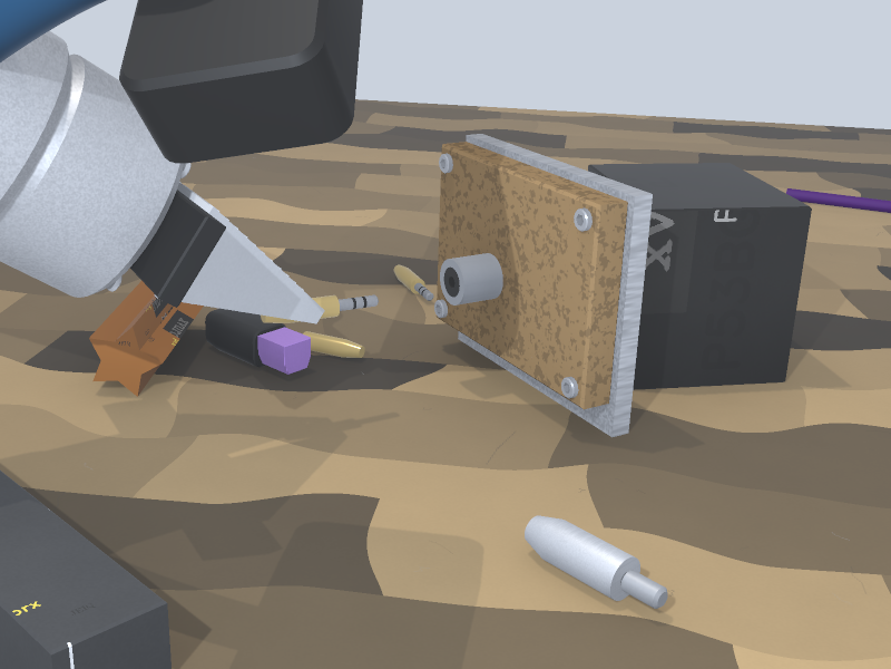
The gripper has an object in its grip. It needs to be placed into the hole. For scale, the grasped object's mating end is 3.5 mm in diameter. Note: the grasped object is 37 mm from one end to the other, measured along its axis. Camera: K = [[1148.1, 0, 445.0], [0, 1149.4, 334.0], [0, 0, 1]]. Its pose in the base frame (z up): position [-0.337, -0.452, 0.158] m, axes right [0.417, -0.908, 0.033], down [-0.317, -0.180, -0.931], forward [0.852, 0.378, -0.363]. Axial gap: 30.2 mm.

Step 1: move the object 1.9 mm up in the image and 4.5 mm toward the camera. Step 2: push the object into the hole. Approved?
Not yet. That move goes the wrong way. Move the object 1.9 mm up in the image and 4.5 mm away from the camera. Then guide it straight in.
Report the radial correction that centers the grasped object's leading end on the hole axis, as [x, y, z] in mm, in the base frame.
[2.8, 4.0, 0.1]
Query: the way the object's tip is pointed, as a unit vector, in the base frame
[0.81, -0.59, -0.02]
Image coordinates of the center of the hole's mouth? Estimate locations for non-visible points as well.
x=451, y=282
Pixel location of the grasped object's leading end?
x=376, y=300
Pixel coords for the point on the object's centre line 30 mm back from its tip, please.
x=286, y=312
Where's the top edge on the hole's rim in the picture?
x=450, y=276
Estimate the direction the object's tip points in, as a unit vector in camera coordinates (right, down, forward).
[0.87, -0.13, 0.47]
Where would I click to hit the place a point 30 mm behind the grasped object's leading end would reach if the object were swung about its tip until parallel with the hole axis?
x=287, y=314
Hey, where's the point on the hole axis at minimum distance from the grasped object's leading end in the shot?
x=369, y=295
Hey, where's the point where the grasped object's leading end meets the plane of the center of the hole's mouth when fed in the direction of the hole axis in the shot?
x=459, y=286
